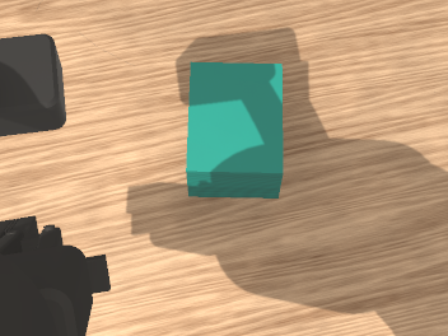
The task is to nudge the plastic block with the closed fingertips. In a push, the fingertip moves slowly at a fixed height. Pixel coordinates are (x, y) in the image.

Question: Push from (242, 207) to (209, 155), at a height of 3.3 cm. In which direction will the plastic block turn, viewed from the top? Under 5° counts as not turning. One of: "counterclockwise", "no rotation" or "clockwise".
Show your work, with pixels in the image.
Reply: In the image, it goes mostly up.
The center of mass is at (234, 130). Projected to the push's height, it's at (235, 123).
The push's line passes left of the center of mass.
Pushing up, left of the center of mass, turns it clockwise.
Answer: clockwise
